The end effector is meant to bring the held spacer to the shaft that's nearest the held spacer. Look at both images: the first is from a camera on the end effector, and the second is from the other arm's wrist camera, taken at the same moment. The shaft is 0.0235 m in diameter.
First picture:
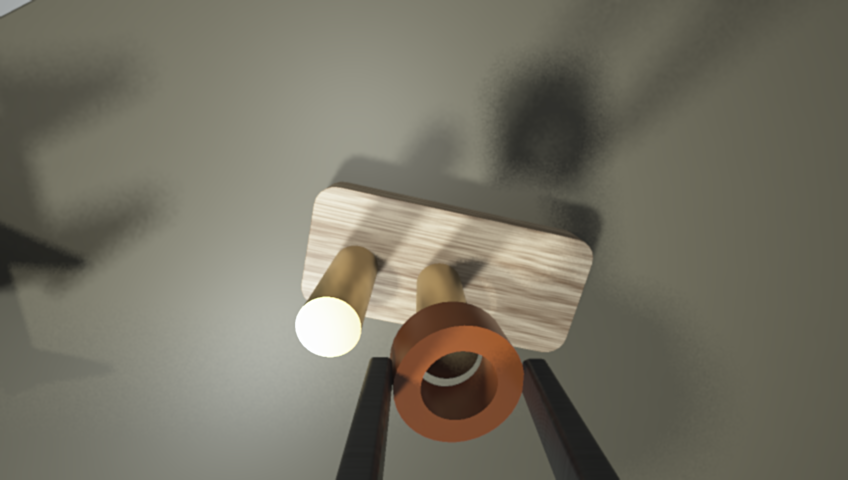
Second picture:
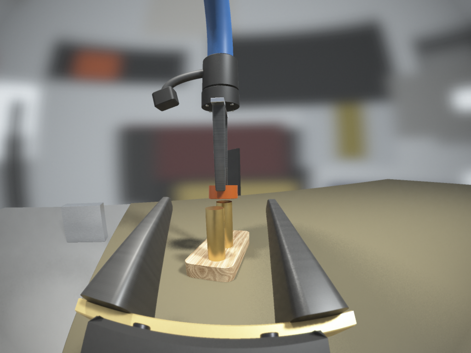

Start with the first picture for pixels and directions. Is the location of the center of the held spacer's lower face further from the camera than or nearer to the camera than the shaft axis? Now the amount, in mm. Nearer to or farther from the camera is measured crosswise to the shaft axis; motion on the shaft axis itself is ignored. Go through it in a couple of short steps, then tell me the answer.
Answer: The first picture: leading end at [448, 355], shaft at [447, 351]
The second picture: leading end at [223, 198], shaft at [224, 201]
Let g be the gap along the axis, d the offset away from the first picture's camera, and s the offset to the right in the first picture
s ≈ 0.3 mm
In the first picture it looks 1.6 mm out along the axis: 0.5 g + 0.87 d = 1.6
In the second picture it looks 4.8 mm out along the axis: 0.98 g + 0.01 d + 0.18 s = 4.8
Solving: g = 4.9 mm, d = -0.9 mm
Answer: 0.9 mm nearer
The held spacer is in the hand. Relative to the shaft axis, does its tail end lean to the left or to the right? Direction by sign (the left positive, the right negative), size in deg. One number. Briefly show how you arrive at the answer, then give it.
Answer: Leading end at [448, 355]
10 mm back along its center line: [454, 370]
If it were straight, that would be at [450, 370]
The difference has a component of 3.5 px to the right
At about 2.99 px/mm, that's 3.5 / 2.99 = 1.2 mm
Its tail end leans asin(1.2 / 10) = 7° that way, so its leading end points to the left
Answer: -7
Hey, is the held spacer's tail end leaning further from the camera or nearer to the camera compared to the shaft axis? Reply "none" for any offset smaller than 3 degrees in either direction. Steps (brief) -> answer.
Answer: If it were straight, the held spacer would be seen about 30° from end-on
It's seen about 32° from end-on
Its tail end leans 32 - 30 = 2° further from the camera, so its leading end points nearer to the camera
Answer: none
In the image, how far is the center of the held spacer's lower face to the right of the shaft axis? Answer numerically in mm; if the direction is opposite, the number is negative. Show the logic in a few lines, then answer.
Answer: Leading end at [448, 355], shaft at [447, 351]
Gap along the axis ≈ 4.9 mm
Pushed straight on, it lands at [447, 348]
Its miss has a component of 0.7 px to the right
Scale that way ≈ 2.71 px/mm
Offset = 0.7 / 2.71 = 0.3 mm
Answer: 0.3
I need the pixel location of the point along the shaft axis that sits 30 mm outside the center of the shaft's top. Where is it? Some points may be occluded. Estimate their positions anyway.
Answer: [453, 401]
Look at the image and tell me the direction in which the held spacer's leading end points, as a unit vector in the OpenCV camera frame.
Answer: [-0.12, -0.27, 0.95]
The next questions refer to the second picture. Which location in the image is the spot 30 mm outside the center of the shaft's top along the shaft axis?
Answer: [223, 181]
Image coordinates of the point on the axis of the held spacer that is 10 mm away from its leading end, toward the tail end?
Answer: [223, 191]
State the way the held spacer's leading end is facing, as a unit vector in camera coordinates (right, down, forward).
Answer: [0.02, 1.00, -0.06]
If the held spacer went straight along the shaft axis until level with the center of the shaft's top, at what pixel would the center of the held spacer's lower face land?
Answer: [223, 201]
